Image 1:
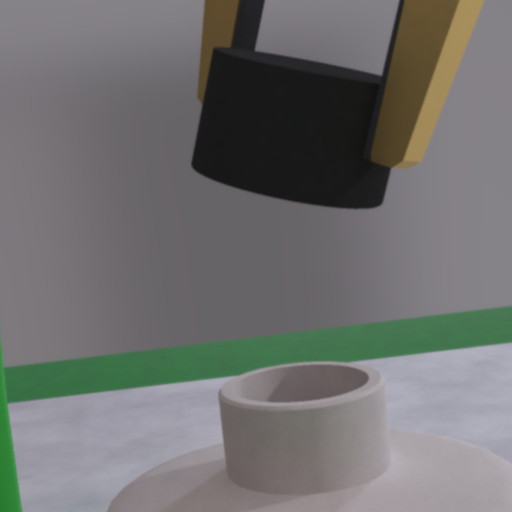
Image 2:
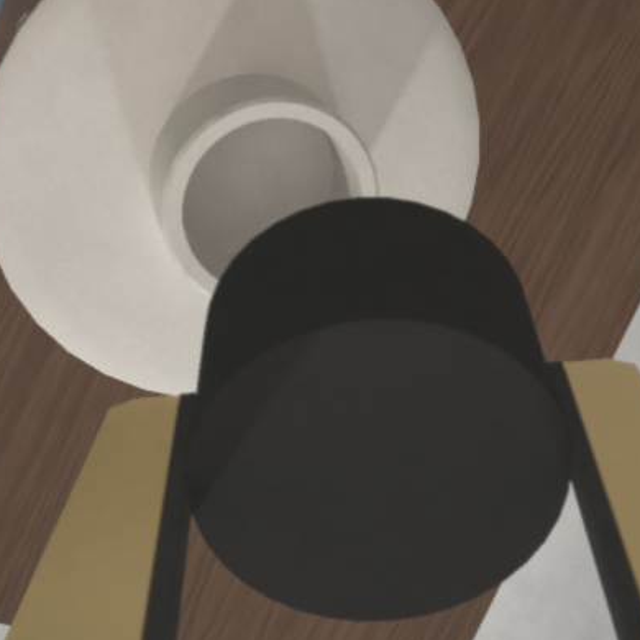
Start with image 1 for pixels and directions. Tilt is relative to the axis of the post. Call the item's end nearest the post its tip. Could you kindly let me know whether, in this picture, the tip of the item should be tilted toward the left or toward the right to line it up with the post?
The tip should be tilted toward the right.
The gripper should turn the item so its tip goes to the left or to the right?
So the tip goes to the right.
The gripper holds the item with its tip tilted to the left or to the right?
The tip is tilted to the left.
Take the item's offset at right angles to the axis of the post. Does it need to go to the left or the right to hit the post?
left
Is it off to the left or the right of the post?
right
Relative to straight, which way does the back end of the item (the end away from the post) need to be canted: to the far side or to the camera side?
Far side
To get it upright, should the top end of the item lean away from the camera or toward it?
away
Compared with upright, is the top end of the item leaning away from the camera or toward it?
toward
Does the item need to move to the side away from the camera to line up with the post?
No
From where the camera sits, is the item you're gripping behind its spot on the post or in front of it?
Behind
